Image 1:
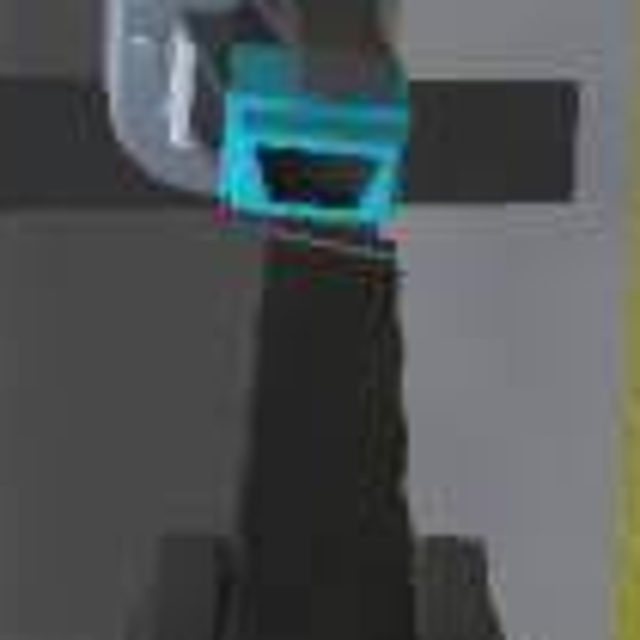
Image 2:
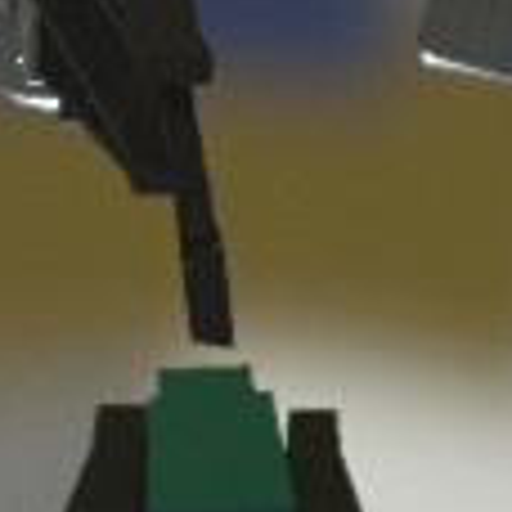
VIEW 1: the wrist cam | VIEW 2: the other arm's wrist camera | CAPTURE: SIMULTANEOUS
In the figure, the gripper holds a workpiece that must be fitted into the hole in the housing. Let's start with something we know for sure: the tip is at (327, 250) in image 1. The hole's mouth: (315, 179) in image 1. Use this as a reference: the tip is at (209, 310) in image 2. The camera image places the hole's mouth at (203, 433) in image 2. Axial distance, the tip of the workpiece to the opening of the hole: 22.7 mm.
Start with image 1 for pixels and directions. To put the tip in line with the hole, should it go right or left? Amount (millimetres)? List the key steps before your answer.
Tip at (327, 250), hole at (315, 179)
Gap along the axis ≈ 22.7 mm
Pushed straight in, it lands at (324, 160)
Its miss has a component of 9.2 px right
Scale that way ≈ 8.79 px/mm
Offset = 9.2 / 8.79 = 1.0 mm
Final answer: Left, 1.0 mm
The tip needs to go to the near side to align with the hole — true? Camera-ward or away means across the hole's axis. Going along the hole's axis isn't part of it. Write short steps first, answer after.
Image 1: tip at (327, 250), hole at (315, 179)
Image 2: tip at (209, 310), hole at (203, 433)
Let g be the gap along the axis, d the offset away from image 1's camera, and s the offset to the right in image 1
s ≈ 1.0 mm
In image 1 it looks 7.3 mm out along the axis: 0.41 g + 0.91 d - 0.01 s = 7.3
In image 2 it looks 14.6 mm out along the axis: 0.63 g + 0.19 d + 0.76 s = 14.6
Solving: g = 22.6 mm, d = -2.2 mm
Final answer: No
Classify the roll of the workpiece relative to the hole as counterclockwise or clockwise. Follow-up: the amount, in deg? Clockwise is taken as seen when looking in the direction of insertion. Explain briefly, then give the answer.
Across its tip, its midline runs from (270, 238) to (385, 262)
Matched to the hole, that would run from (269, 243) to (386, 256)
So it's rolled about 6° clockwise
Final answer: Clockwise, 6°
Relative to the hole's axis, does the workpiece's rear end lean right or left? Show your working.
Tip at (327, 250)
50 mm back along its center line: (320, 538)
If it were straight, that would be at (338, 537)
The difference has a component of 18.1 px left
At about 12.78 px/mm, that's 18.1 / 12.78 = 1.4 mm
Its rear end leans asin(1.4 / 50) = 2° that way, so its tip points right
Final answer: Left
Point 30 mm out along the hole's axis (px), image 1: (319, 304)
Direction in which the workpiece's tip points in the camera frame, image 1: [-0.03, -0.42, 0.91]
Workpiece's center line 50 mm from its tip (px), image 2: (182, 139)
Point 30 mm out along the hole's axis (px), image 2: (185, 283)
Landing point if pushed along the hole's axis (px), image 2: (225, 426)
